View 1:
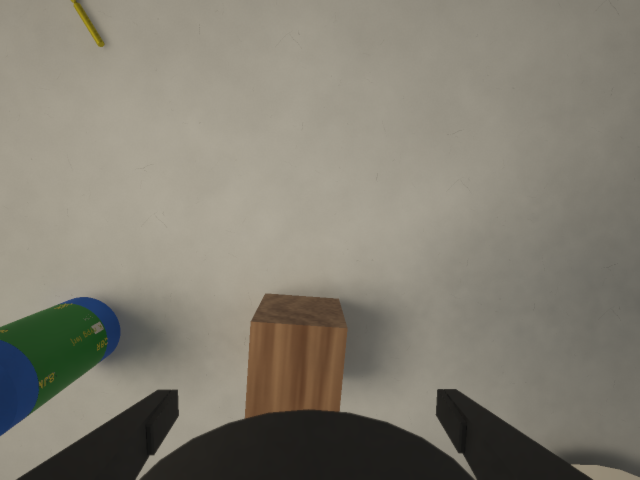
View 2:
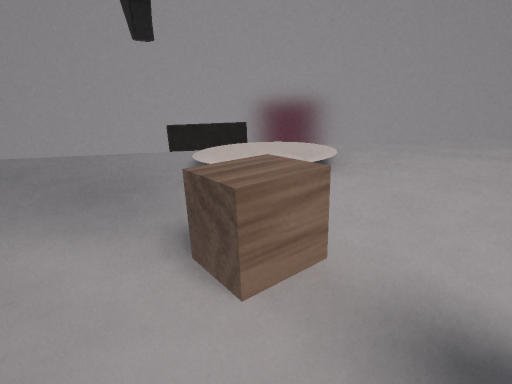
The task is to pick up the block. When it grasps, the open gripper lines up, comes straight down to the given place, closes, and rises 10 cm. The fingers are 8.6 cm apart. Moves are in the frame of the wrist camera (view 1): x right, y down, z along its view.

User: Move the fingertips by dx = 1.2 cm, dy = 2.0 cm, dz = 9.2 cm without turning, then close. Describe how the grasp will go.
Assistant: A finger hits the block on the way in.
